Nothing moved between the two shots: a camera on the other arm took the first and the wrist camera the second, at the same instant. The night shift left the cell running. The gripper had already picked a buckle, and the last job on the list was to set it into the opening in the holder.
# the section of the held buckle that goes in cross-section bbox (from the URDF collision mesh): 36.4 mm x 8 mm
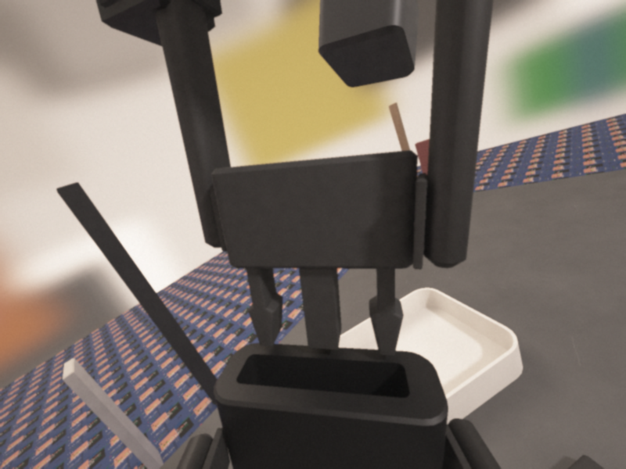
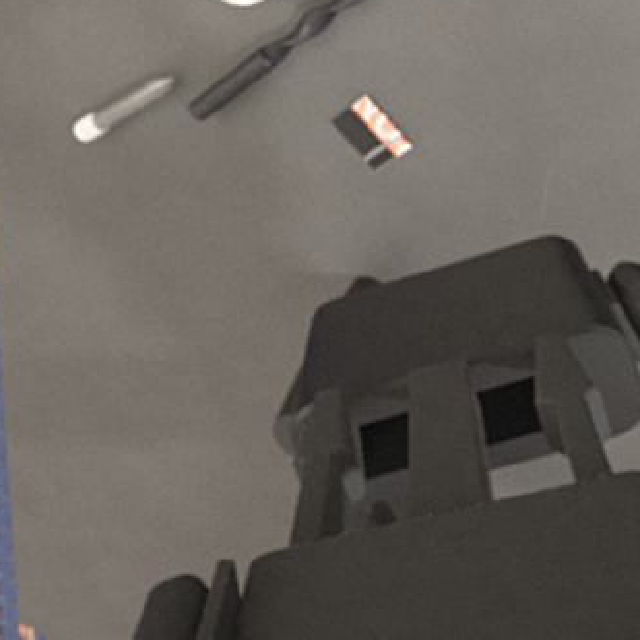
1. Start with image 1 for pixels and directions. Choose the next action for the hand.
Twist the buckle 2.0° counterclockwise, as seen from its tail end. Move the buckle 2.1 mm left and 8.1 mm closer to the camera. Then push it straight in.
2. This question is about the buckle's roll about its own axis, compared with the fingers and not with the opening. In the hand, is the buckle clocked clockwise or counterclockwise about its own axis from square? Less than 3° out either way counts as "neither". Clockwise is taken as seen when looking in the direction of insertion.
Counterclockwise
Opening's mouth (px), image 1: (319, 373)
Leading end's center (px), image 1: (325, 338)
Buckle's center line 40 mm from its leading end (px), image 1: (310, 177)
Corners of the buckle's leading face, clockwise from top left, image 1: (270, 325), (392, 332), (395, 355), (258, 345)
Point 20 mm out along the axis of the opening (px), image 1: (312, 294)
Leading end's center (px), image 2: (444, 387)
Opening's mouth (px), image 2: (458, 426)
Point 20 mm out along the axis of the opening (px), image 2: (476, 574)
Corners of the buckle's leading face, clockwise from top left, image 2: (315, 391), (560, 330), (575, 383), (334, 440)
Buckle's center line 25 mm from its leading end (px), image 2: (460, 585)
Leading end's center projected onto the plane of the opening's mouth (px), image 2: (443, 374)
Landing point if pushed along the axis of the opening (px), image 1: (326, 346)
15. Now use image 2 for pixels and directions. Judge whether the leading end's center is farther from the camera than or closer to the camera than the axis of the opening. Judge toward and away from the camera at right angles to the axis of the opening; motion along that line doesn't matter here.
Closer
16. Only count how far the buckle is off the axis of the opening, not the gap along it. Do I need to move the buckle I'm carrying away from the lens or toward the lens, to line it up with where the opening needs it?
I need to move it away from the lens.
